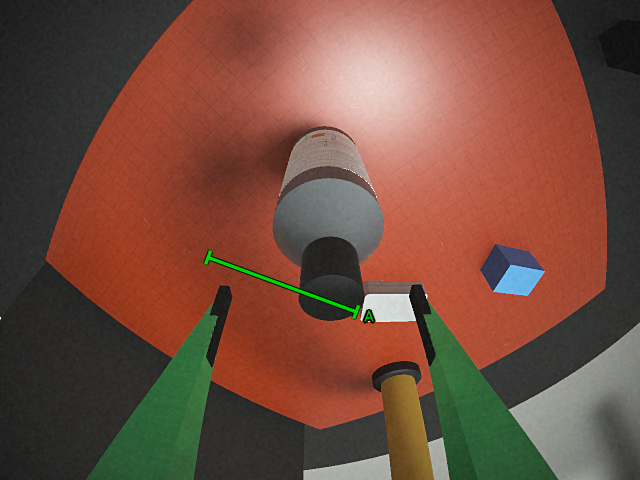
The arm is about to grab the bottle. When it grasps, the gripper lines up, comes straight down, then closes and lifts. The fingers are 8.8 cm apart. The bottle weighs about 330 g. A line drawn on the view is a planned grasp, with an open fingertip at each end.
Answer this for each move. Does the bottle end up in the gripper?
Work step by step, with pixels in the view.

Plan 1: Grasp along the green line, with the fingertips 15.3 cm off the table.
Open fingertips: (208, 257) and (356, 311)
Way in: clear.
Between the pads: nothing. They close 1.0 cm to the side of it.
Answer: No
